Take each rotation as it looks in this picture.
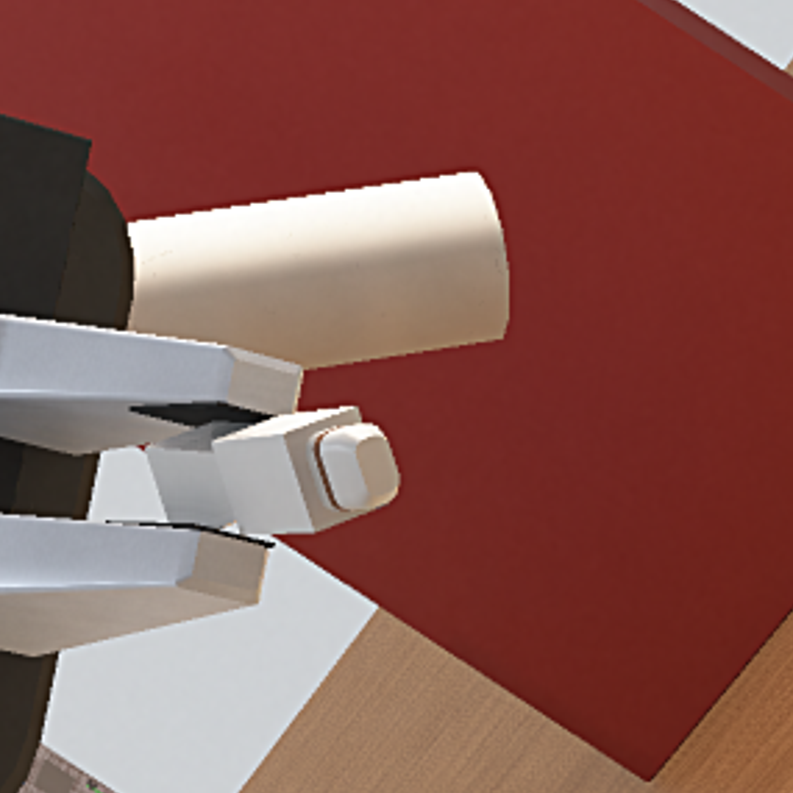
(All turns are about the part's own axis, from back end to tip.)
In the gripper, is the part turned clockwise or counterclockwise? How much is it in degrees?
Counterclockwise, 31°
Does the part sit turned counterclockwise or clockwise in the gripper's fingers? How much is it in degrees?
Counterclockwise, 31°
